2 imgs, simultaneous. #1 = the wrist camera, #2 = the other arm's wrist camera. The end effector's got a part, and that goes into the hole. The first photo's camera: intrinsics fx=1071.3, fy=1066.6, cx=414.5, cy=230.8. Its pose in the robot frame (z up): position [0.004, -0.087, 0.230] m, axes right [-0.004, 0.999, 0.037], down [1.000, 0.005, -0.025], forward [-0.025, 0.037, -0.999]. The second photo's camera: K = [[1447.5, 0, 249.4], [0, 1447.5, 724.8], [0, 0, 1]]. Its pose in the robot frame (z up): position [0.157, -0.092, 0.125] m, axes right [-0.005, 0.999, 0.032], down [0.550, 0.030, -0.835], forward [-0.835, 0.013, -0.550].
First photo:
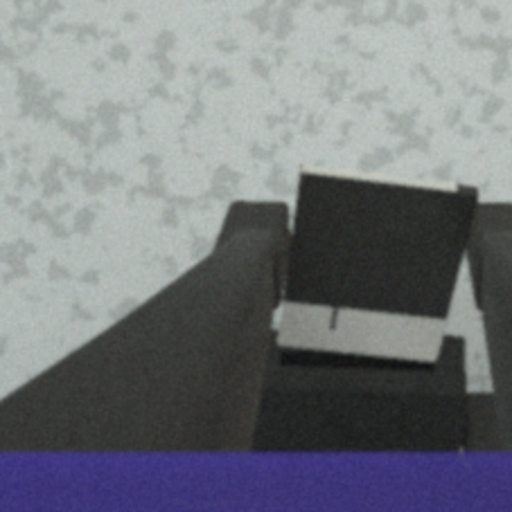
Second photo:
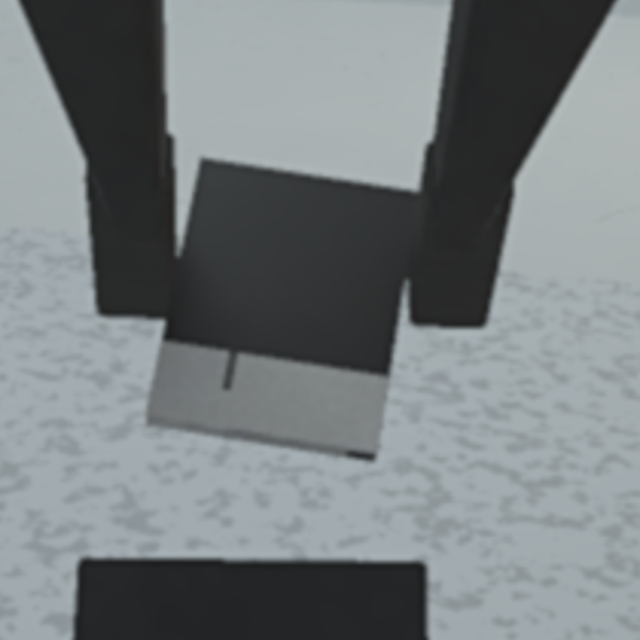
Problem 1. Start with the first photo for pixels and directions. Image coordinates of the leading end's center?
[357, 349]
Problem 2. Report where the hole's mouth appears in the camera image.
[357, 359]
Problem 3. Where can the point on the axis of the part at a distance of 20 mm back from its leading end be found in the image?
[377, 248]
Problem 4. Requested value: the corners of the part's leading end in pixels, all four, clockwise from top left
[278, 335], [435, 352], [435, 362], [277, 345]
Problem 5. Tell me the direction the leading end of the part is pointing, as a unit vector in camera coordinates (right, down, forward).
[-0.17, 0.78, 0.61]
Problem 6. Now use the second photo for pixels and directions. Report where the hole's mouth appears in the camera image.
[253, 583]
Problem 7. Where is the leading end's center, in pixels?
[260, 440]
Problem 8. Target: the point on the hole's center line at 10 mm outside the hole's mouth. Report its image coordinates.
[255, 497]
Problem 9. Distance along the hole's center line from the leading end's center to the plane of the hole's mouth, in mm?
11.8 mm
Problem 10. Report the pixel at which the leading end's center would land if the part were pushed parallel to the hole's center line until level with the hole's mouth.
[257, 547]
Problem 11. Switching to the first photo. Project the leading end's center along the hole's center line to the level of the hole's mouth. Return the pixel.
[357, 402]
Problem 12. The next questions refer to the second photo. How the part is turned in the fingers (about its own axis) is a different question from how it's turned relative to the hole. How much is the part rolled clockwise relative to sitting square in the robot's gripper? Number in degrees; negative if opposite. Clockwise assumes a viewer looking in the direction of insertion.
0
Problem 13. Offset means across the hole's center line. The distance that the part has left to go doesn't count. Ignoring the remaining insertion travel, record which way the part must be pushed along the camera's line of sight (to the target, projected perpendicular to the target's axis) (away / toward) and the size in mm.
Away, 9.6 mm
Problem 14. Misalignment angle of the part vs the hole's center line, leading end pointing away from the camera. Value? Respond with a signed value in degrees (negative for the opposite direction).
0
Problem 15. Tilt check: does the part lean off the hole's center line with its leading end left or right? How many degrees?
8° left
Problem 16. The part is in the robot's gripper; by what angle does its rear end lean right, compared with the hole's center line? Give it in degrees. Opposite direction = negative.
8
